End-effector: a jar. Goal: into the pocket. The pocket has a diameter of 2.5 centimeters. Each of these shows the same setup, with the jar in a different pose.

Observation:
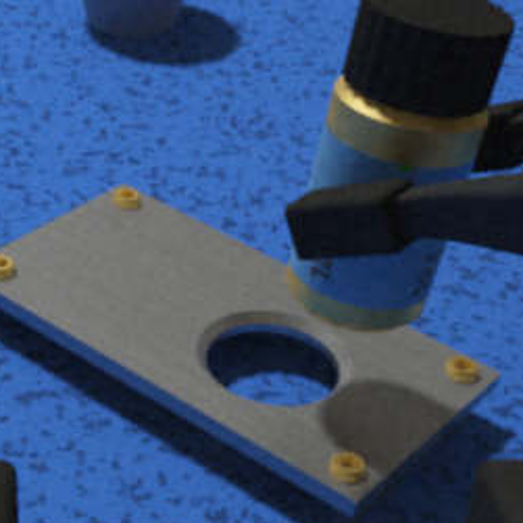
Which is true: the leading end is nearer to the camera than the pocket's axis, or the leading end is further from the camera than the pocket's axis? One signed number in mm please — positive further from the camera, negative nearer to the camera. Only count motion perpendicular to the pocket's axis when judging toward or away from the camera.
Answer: -5.7

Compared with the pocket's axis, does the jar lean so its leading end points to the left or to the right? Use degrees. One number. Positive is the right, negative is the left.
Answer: -2

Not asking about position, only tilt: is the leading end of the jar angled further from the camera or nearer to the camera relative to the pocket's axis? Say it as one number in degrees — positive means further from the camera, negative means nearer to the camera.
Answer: -5

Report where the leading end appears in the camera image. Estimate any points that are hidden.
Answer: [351, 301]

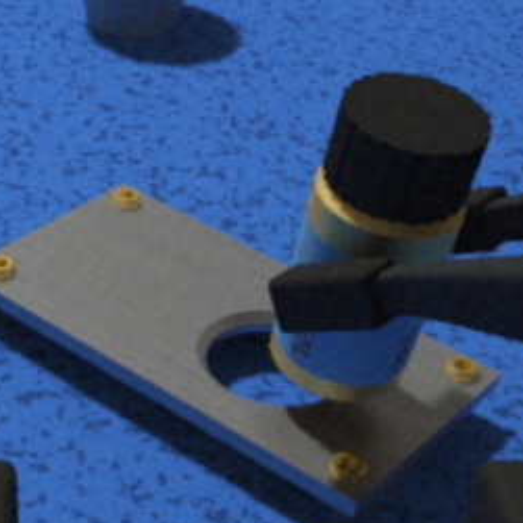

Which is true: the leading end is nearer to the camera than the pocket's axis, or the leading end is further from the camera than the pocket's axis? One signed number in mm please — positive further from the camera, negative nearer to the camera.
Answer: -7.1

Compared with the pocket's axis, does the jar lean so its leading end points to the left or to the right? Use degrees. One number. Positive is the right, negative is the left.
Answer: -3

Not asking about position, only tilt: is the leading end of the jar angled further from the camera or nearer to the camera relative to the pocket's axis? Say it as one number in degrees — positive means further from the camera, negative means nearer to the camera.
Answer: 4

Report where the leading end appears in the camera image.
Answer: [334, 362]

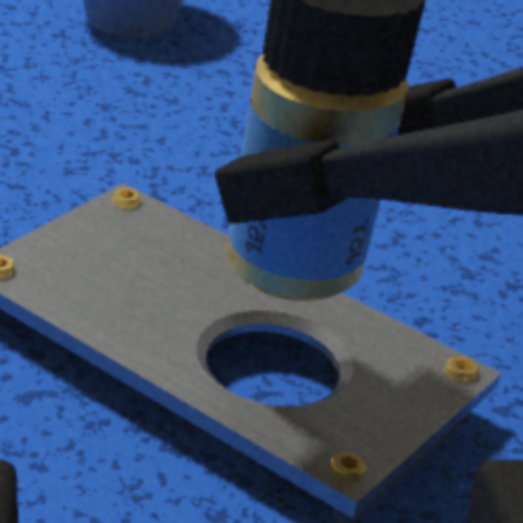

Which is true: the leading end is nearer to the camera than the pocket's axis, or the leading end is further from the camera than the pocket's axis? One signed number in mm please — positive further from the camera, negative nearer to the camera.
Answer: 0.0

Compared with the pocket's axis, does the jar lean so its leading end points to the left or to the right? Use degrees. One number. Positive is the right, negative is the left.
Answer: 0

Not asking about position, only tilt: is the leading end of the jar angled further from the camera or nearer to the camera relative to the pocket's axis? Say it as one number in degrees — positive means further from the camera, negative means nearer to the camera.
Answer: 0

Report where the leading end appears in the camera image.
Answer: [292, 268]

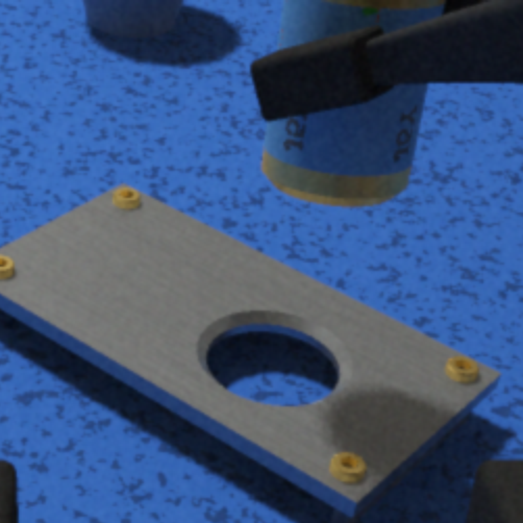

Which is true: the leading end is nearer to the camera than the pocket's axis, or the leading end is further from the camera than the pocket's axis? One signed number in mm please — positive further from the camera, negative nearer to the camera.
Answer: -2.1

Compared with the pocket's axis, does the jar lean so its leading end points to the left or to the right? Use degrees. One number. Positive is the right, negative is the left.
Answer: 3

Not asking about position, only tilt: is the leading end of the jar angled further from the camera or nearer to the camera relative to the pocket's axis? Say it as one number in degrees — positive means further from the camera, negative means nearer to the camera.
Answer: -11

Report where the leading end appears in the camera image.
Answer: [332, 186]

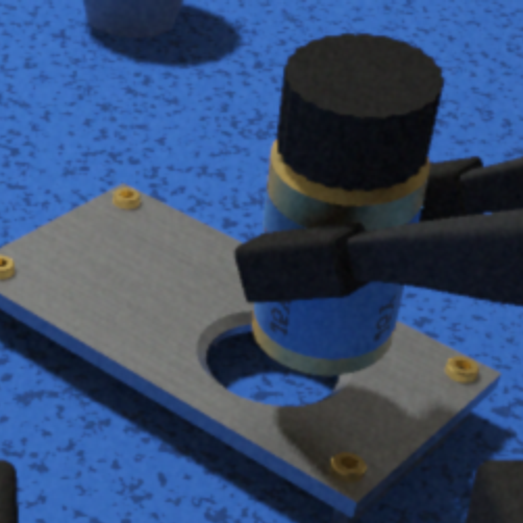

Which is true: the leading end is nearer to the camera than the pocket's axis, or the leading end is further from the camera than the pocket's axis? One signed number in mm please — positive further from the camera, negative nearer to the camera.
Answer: -9.8

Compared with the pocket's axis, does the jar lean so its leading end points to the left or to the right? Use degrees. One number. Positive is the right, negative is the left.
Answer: 3

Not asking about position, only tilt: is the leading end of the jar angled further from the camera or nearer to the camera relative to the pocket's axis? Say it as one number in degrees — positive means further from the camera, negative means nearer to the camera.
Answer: 6

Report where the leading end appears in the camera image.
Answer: [321, 336]

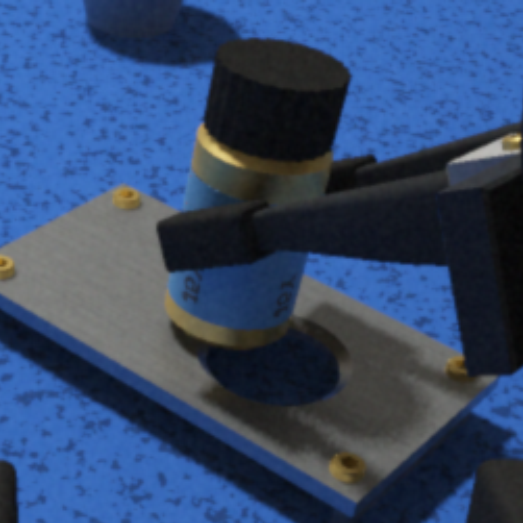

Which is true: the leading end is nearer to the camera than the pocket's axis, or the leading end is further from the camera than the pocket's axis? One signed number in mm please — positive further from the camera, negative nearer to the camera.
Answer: 6.9

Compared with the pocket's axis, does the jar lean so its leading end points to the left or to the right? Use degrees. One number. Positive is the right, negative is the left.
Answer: -3

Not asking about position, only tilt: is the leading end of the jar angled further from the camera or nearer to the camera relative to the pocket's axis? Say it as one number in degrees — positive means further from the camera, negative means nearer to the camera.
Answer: -5

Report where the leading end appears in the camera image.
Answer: [225, 320]

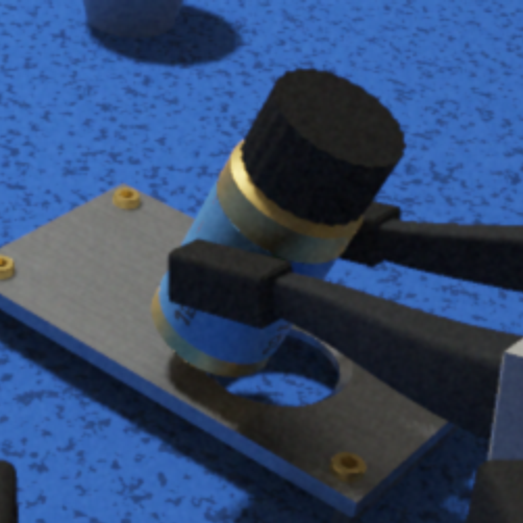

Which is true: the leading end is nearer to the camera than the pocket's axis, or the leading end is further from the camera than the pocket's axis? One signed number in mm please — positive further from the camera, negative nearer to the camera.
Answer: -2.9

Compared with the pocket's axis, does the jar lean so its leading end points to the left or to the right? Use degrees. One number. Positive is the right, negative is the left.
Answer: -18

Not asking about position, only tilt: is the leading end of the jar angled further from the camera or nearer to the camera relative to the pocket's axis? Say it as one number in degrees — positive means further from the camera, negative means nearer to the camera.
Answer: 5

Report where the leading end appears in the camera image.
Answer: [207, 333]

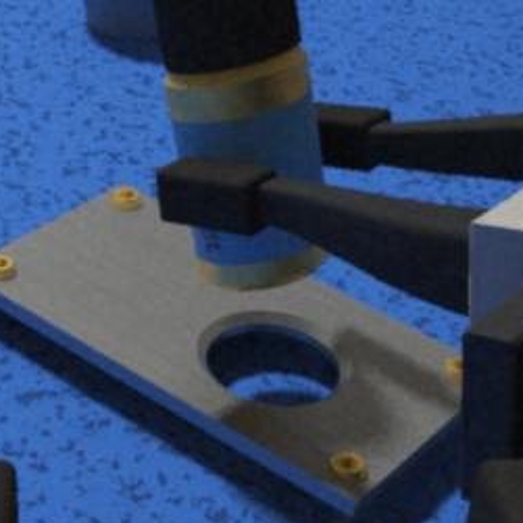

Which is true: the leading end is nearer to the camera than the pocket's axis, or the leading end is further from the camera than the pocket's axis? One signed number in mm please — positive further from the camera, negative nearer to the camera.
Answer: 2.7

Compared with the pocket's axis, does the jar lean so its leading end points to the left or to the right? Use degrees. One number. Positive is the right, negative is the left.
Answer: 19

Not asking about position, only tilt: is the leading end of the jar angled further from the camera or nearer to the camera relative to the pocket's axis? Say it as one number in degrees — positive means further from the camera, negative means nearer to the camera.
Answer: -10

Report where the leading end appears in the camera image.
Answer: [267, 268]
